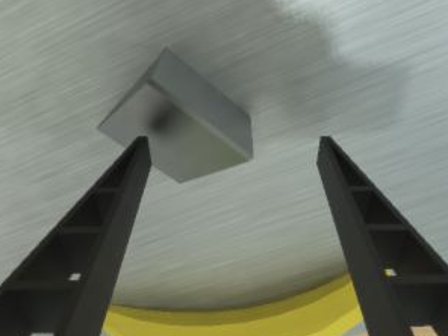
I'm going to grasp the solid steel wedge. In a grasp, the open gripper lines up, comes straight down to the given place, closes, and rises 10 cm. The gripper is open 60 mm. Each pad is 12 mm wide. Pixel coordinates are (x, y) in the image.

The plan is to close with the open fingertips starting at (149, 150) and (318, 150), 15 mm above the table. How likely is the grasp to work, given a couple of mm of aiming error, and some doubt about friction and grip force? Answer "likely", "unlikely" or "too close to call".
unlikely
